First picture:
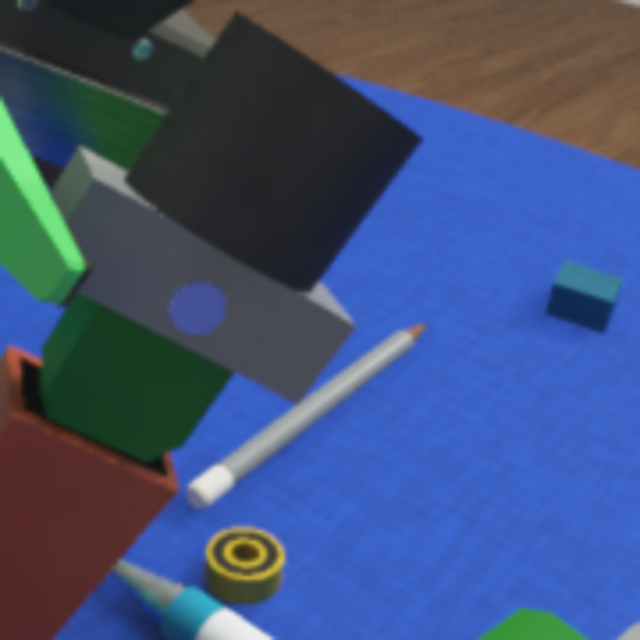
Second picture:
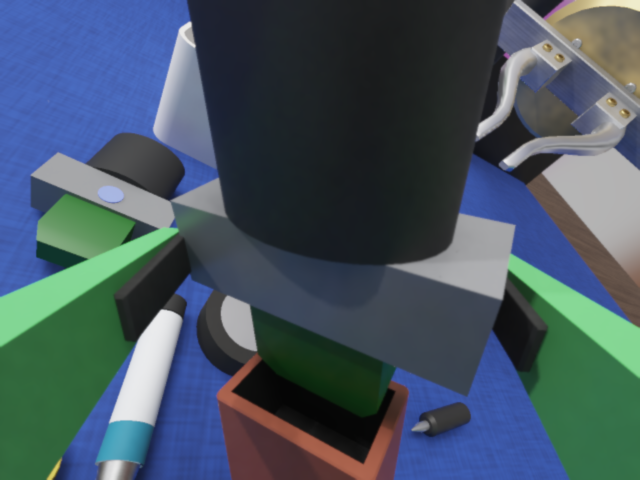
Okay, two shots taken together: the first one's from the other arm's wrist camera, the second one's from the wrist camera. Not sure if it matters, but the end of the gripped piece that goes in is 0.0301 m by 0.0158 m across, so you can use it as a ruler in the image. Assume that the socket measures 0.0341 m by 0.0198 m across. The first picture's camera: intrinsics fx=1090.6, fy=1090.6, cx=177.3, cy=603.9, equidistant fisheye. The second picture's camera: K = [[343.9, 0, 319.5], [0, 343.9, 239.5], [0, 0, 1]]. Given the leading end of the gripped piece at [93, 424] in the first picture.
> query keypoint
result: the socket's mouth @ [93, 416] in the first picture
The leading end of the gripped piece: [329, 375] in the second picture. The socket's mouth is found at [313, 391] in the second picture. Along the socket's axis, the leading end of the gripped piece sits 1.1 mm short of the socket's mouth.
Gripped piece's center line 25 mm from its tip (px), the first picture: [161, 322]
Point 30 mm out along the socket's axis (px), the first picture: [180, 305]
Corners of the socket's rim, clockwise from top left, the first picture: [19, 355], [155, 423], [168, 479], [23, 409]
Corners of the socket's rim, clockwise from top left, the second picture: [279, 340], [395, 391], [363, 464], [230, 391]
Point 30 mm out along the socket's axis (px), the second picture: [313, 286]
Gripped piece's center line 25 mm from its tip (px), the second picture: [329, 298]
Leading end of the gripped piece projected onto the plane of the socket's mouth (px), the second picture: [328, 378]
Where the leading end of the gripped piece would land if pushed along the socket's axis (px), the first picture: [90, 428]
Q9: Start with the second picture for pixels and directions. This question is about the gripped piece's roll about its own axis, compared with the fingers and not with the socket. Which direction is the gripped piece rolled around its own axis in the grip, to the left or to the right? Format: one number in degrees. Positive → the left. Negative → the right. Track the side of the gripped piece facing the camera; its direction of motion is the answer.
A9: 25.9
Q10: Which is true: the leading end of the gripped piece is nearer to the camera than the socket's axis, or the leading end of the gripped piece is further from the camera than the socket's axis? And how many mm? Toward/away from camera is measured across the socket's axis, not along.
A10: 4.0 mm further
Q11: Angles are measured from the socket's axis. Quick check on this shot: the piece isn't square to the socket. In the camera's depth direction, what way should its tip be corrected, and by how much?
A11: Toward the camera, 6.0°
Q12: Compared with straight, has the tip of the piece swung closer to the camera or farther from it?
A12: farther
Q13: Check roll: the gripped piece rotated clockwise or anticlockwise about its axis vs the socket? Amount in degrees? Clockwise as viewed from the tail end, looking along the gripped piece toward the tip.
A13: 0.2° clockwise
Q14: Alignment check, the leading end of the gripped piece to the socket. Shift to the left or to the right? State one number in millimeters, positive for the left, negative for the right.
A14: 3.7
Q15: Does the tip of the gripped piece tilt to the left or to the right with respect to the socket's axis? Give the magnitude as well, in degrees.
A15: 1.2° right
